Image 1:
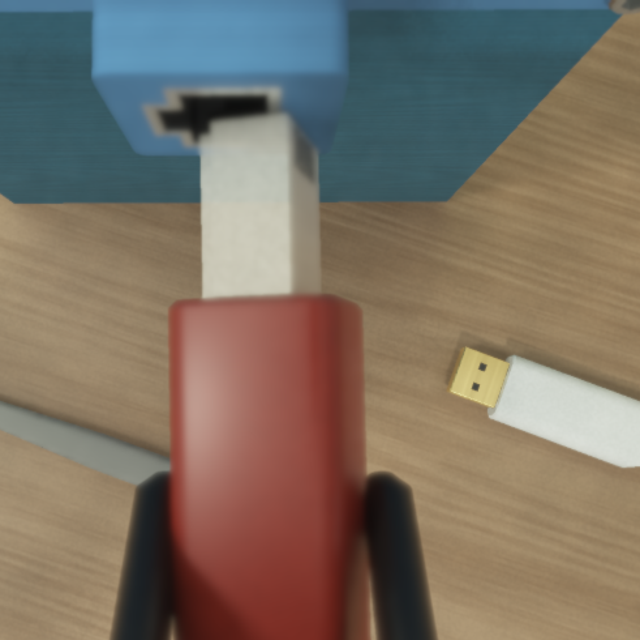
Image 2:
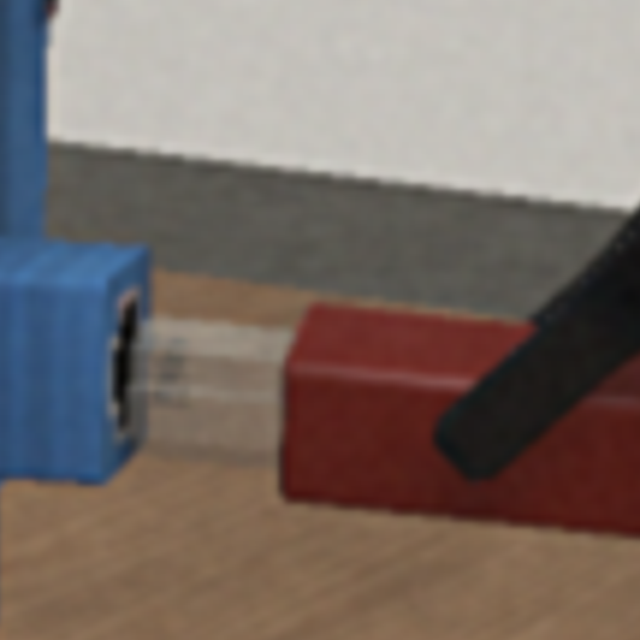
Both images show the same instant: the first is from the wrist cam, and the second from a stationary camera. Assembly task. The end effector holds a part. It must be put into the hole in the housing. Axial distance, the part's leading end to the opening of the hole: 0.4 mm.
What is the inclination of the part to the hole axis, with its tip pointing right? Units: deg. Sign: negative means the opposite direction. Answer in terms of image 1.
-1

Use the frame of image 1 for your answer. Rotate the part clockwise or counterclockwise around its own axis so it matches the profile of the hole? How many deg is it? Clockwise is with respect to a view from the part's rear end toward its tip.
clockwise, 15°

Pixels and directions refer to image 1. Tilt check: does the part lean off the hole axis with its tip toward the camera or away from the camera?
toward

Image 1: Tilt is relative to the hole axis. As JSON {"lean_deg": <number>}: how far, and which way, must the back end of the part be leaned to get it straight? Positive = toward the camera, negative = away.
{"lean_deg": 2}

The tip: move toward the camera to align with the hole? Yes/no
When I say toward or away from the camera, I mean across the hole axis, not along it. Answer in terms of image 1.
yes

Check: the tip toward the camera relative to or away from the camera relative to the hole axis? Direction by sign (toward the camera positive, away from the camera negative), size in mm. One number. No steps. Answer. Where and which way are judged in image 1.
-3
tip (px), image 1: [267, 135]
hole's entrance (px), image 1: [227, 120]
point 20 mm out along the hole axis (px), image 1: [227, 353]
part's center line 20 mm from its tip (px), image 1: [272, 359]
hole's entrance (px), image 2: [127, 364]
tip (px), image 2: [138, 385]
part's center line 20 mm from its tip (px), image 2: [345, 406]
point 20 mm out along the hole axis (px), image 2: [335, 378]
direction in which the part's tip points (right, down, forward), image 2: [-0.99, -0.09, 0.09]
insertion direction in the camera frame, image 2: [-0.99, -0.06, 0.11]
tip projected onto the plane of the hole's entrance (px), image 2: [134, 385]
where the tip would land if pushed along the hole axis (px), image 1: [267, 130]

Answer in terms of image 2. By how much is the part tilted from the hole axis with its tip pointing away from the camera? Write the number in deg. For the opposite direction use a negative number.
-1
